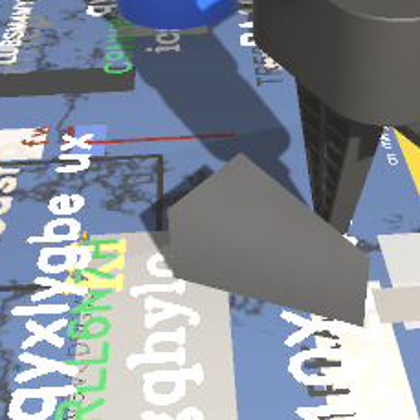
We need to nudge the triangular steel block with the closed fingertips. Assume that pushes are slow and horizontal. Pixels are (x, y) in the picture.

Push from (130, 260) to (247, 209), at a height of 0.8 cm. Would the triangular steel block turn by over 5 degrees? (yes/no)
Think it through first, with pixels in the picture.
In the picture, it goes mostly right.
The center of mass is at (256, 238). Projected to the push's height, it's at (256, 259).
The push's line passes above the center of mass.
Pushing right, above the center of mass, turns it clockwise.
Answer: yes
